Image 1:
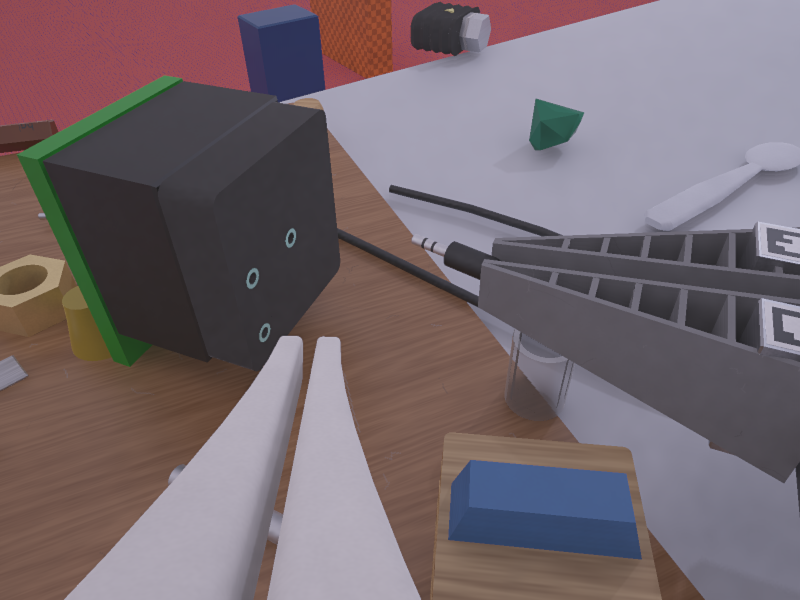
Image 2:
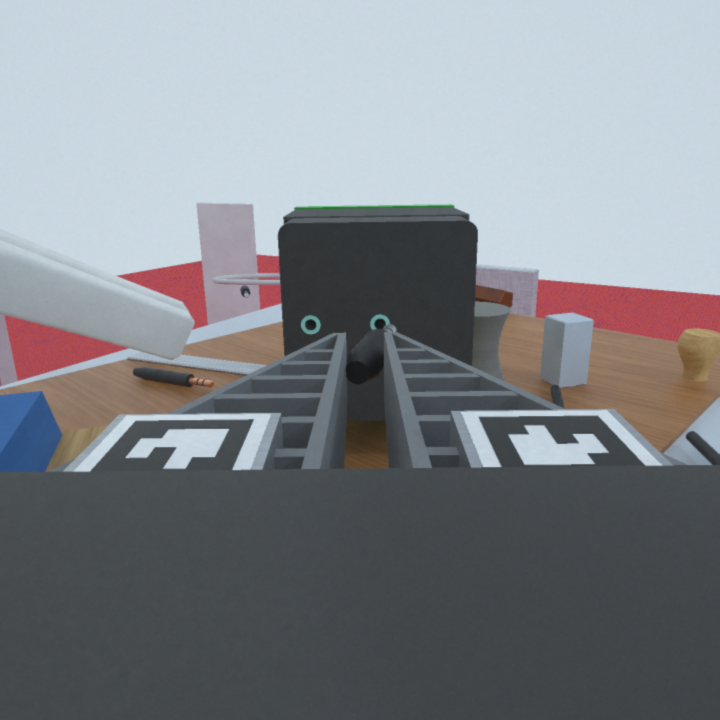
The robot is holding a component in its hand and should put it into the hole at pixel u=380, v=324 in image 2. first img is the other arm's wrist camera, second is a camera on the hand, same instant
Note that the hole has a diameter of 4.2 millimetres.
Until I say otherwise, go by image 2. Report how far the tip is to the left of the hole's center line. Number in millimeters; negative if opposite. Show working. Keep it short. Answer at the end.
Tip at [390, 330], hole at [380, 324]
Gap along the axis ≈ 45.4 mm
Pushed straight in, it lands at [384, 294]
Its miss has a component of 4.0 px to the right
Scale that way ≈ 2.9 px/mm
Offset = 4.0 / 2.9 = 1.4 mm
=> -1.4
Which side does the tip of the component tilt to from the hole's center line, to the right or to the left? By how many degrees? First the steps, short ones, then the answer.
Tip at [390, 330]
30 mm back along its center line: [362, 365]
If it were straight, that would be at [396, 366]
The difference has a component of 33.5 px to the left
At about 4.57 px/mm, that's 33.5 / 4.57 = 7.3 mm
Its rear end leans asin(7.3 / 30) = 14° that way, so its tip points to the right
=> 14° right
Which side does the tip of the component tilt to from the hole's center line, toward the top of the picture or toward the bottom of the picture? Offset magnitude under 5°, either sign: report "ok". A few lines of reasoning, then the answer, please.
Tip at [390, 330]
30 mm back along its center line: [362, 365]
If it were straight, that would be at [396, 366]
The difference has a component of 0.1 px toward the top of the picture
At about 4.32 px/mm, that's 0.1 / 4.32 = 0.0 mm
Its rear end leans asin(0.0 / 30) = 0° that way
=> ok
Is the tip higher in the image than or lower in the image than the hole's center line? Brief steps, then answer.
Tip at [390, 330], hole at [380, 324]
Gap along the axis ≈ 45.4 mm
Pushed straight in, it lands at [384, 294]
Its miss has a component of 29.3 px toward the top of the picture
Scale that way ≈ 2.83 px/mm
Offset = 29.3 / 2.83 = 10.4 mm
=> higher
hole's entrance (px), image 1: [290, 238]
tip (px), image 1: [413, 238]
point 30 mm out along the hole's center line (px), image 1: [369, 256]
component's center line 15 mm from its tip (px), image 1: [453, 254]
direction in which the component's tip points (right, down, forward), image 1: [-0.80, -0.38, 0.46]
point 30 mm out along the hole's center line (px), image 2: [382, 349]
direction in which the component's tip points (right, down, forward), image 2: [0.25, -0.29, 0.92]
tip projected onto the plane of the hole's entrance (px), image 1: [289, 210]
